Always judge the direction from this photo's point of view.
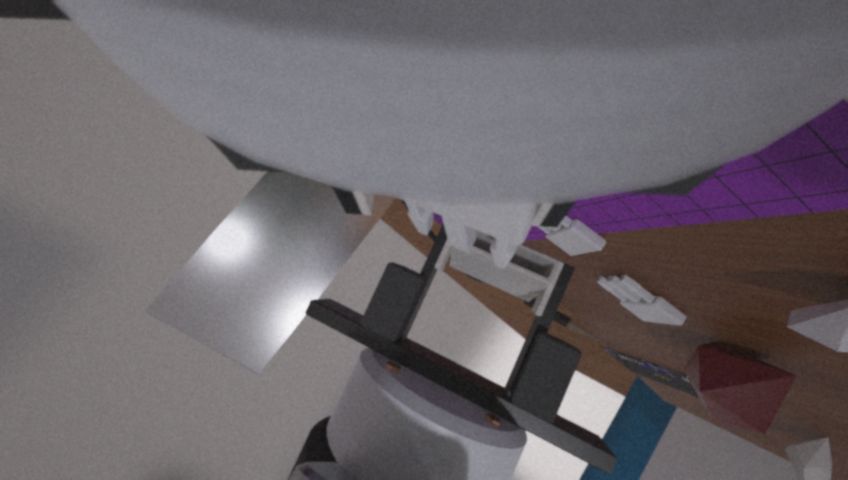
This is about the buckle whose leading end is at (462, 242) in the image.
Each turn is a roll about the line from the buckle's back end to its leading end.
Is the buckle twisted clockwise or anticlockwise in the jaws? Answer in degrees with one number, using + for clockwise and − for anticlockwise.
23
